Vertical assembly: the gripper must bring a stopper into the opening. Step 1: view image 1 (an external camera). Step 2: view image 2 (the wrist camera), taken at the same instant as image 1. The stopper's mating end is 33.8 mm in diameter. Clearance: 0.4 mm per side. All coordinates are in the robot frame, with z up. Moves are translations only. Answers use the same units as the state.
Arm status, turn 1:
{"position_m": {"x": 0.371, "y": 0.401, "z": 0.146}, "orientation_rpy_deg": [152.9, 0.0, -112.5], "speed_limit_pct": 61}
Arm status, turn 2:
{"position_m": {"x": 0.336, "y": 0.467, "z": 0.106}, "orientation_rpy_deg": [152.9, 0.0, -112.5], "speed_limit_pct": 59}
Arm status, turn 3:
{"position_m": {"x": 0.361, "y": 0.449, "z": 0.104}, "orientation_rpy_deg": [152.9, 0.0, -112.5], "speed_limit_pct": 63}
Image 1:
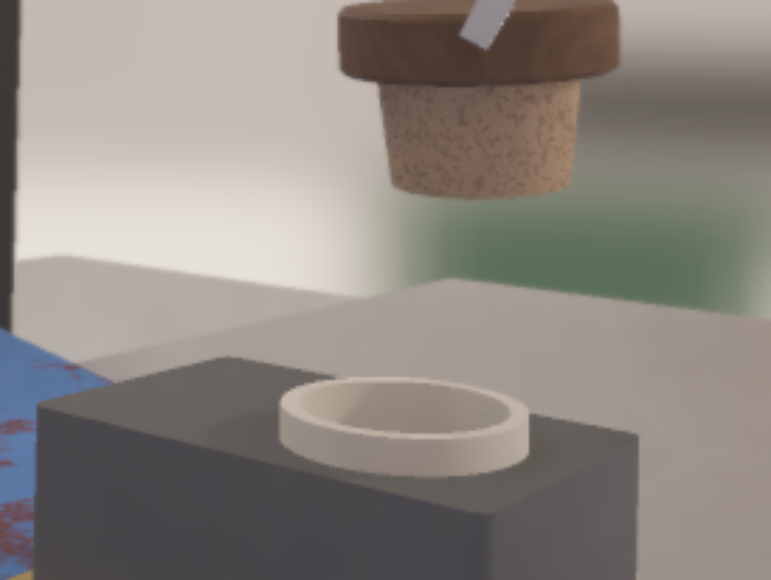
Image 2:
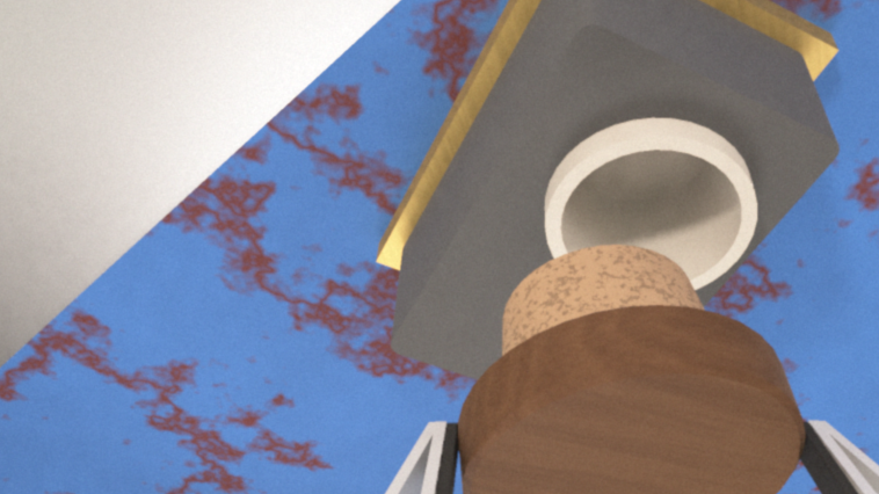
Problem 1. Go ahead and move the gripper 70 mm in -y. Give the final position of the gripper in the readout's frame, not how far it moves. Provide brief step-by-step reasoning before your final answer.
Now at {"x": 0.361, "y": 0.449, "z": 0.104}
Move by {"x": 0.000, "y": -0.070, "z": 0.000}
x: 0.361 + 0.000 = 0.361
y: 0.449 - 0.070 = 0.379
z: 0.104 + 0.000 = 0.104
So: {"x": 0.361, "y": 0.379, "z": 0.104}
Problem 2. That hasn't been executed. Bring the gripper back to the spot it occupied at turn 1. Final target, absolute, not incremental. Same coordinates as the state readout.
{"x": 0.371, "y": 0.401, "z": 0.146}
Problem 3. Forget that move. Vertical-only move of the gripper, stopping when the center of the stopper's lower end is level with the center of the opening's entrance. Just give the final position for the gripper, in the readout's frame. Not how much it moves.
{"x": 0.361, "y": 0.449, "z": 0.068}
